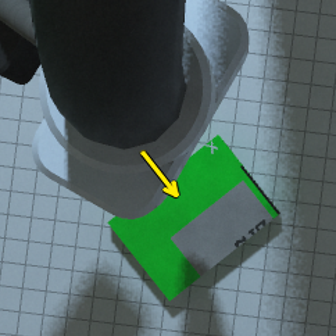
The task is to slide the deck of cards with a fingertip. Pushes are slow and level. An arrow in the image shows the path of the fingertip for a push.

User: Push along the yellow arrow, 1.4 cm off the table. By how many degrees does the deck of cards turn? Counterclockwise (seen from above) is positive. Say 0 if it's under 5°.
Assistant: 0
